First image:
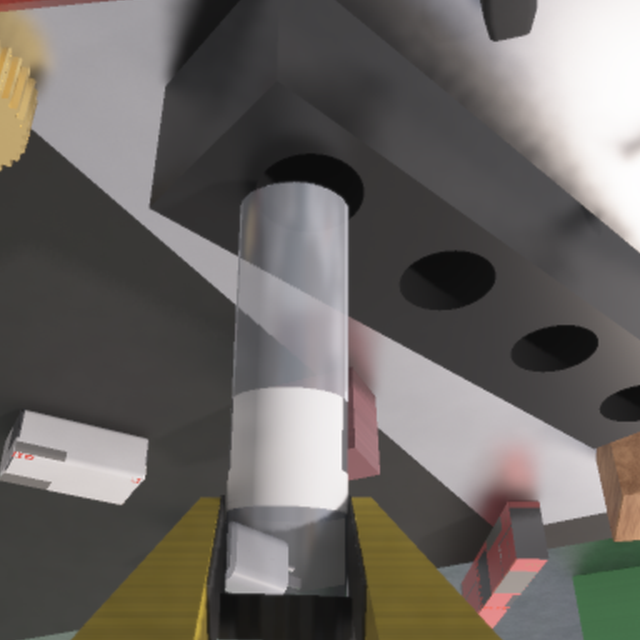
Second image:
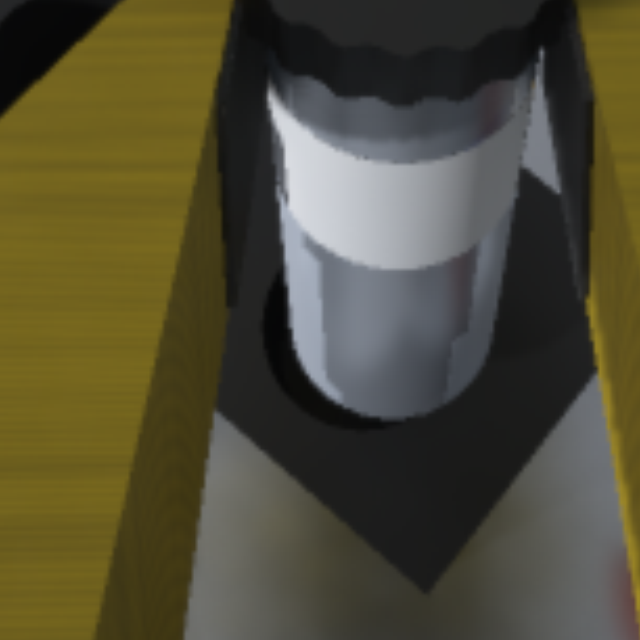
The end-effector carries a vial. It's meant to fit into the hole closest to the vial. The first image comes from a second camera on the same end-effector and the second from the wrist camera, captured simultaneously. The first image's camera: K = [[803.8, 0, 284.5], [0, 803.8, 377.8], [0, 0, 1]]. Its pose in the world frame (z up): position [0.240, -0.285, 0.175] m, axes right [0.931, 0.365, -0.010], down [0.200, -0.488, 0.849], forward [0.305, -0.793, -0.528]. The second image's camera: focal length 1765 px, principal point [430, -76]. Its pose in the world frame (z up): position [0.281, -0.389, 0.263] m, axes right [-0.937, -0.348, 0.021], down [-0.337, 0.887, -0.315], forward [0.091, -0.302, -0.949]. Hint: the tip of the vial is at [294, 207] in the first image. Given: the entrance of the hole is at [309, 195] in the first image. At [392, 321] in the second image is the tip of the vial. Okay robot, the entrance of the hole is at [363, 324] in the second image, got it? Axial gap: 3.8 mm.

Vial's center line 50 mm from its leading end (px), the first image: [289, 423]
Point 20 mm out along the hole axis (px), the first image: [310, 263]
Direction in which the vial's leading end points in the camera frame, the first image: [0.02, -0.96, 0.30]
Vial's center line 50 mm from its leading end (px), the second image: [398, 133]
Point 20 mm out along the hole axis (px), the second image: [360, 306]
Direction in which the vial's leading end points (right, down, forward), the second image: [-0.03, 0.55, 0.84]
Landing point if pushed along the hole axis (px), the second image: [392, 324]
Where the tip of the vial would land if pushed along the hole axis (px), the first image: [294, 194]
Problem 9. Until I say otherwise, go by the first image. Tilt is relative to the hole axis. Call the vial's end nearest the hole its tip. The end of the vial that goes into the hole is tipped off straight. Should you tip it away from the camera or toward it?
away
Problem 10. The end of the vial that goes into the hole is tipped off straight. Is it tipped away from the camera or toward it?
toward
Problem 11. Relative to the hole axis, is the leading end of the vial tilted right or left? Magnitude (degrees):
Right, 1 degree
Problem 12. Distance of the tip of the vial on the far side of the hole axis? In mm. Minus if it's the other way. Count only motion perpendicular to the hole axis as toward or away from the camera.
-0.1
